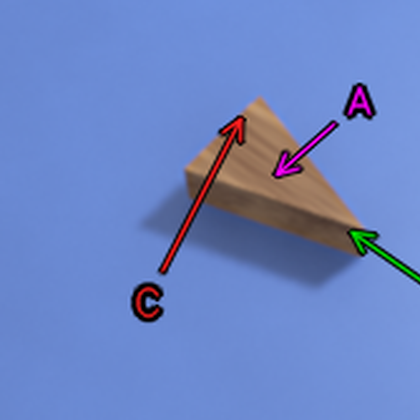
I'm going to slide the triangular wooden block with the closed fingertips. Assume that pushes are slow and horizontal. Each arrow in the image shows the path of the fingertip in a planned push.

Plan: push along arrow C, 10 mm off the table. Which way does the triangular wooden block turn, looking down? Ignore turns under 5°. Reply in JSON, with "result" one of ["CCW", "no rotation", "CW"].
{"result": "CW"}

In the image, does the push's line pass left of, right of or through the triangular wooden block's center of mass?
Left of it
